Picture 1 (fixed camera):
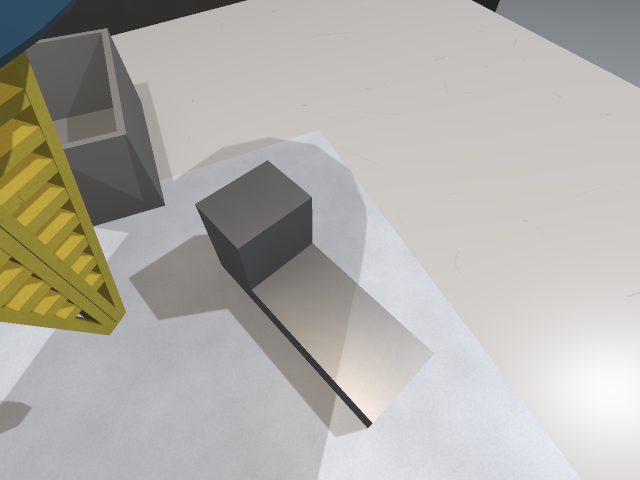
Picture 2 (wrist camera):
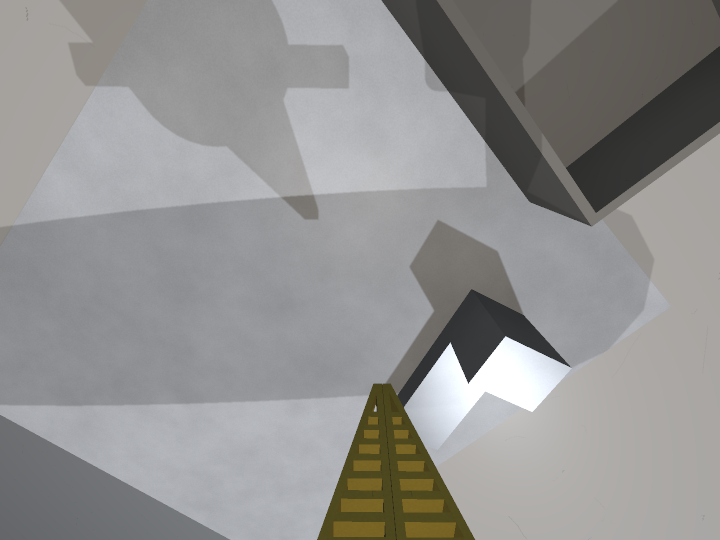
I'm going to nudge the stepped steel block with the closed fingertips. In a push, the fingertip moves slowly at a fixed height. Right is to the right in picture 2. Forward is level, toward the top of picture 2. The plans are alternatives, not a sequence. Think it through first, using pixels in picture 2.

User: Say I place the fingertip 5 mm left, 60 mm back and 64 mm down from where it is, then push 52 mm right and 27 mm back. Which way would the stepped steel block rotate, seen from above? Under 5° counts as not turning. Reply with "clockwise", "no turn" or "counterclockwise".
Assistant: Center of mass: (471, 367)
Path: (367, 393) to (440, 423)
Looking along the push, its line passes 55 mm right of the center of mass.
Pushing on the right turns it counterclockwise.
Answer: counterclockwise

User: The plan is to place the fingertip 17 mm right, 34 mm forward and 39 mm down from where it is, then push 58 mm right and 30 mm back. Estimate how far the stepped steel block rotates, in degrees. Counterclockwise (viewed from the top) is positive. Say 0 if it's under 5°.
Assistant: Center of mass: (471, 367)
Path: (411, 282) to (516, 332)
Looking along the push, its line passes 39 mm left of the center of mass.
Pushing on the left turns it clockwise.
Answer: -21

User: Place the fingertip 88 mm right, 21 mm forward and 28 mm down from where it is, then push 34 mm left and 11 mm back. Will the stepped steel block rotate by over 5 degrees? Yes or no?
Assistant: Center of mass: (471, 367)
Path: (559, 316) to (486, 334)
Looking along the push, its line passes 41 mm right of the center of mass.
Pushing on the right turns it counterclockwise.
Answer: Yes

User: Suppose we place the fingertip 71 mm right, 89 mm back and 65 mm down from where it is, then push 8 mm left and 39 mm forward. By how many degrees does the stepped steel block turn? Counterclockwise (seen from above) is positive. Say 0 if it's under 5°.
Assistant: Center of mass: (471, 367)
Path: (473, 425) to (469, 381)
The line of the push goes through the center of mass.
The fingertip meets that side 52° from head-on, so it slides along it, and the force ends up left of the center of mass.
That turns it clockwise.
Answer: -15

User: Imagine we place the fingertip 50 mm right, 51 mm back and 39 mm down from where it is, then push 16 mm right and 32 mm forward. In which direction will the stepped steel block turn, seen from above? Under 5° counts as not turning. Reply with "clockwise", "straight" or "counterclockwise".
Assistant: Center of mass: (471, 367)
Path: (458, 412) to (493, 368)
The line of the push goes through the center of mass.
That leaves almost no lever to turn it.
Answer: straight
